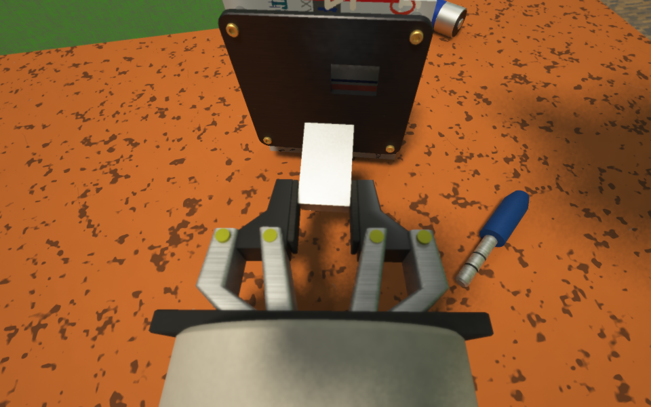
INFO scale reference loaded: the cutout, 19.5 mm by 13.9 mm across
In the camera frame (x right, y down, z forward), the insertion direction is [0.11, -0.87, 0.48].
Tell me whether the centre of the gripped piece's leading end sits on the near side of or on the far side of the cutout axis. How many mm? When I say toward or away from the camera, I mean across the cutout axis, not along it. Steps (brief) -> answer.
Tip at (329, 131), cutout at (354, 80)
Gap along the axis ≈ 19.8 mm
Pushed straight in, it lands at (334, 98)
Its miss has a component of 20.0 px to the far side
Scale that way ≈ 1.98 px/mm
Offset = 20.0 / 1.98 = 10.1 mm
So: 10.1 mm to the far side
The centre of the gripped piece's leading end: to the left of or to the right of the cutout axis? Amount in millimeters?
7.1 mm left
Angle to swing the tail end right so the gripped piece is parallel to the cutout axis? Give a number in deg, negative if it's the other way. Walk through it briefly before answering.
Tip at (329, 131)
30 mm back along its center line: (324, 203)
If it were straight, that would be at (320, 194)
The difference has a component of 5.2 px right
At about 2.7 px/mm, that's 5.2 / 2.7 = 1.9 mm
Its tail end leans asin(1.9 / 30) = 4° that way, so its tip points left
So: -4
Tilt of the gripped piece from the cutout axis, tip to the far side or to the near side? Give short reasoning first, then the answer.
If it were straight, the gripped piece would be seen about 47° from end-on
It's seen about 64° from end-on
Its tail end leans 64 - 47 = 17° to the far side, so its tip points to the near side
So: near side
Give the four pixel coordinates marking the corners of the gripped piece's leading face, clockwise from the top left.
(304, 122), (353, 125), (352, 139), (308, 137)
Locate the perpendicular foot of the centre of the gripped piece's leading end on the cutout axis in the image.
(350, 115)
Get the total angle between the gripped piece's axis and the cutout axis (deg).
17
